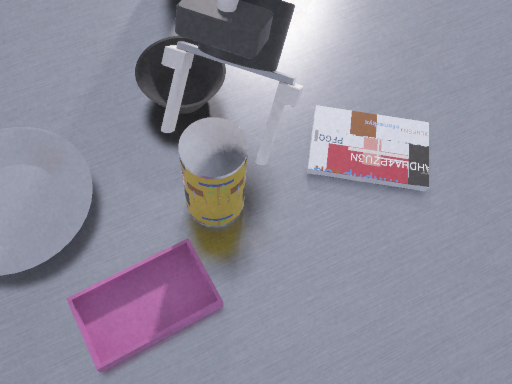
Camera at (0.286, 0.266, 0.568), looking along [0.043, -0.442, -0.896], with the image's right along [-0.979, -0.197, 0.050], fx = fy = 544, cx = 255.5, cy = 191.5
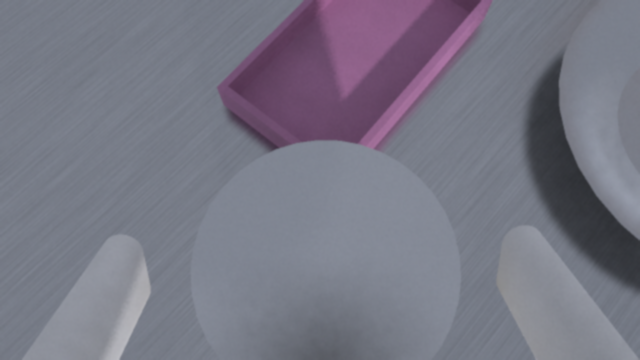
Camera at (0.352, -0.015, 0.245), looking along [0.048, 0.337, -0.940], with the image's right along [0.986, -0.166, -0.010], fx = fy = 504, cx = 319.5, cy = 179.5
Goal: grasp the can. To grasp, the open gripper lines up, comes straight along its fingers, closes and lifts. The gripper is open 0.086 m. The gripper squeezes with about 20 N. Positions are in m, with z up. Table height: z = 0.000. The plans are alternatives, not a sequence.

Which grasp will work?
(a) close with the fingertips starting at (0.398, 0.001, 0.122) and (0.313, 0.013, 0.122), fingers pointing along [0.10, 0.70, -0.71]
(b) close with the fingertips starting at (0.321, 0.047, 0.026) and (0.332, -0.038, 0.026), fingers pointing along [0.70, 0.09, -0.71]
(a)

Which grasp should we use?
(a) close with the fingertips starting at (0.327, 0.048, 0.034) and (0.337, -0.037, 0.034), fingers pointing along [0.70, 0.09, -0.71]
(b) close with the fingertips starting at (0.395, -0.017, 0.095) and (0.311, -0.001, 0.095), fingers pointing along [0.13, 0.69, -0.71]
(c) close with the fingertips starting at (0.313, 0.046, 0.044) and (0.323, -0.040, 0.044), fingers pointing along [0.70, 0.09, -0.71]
(b)
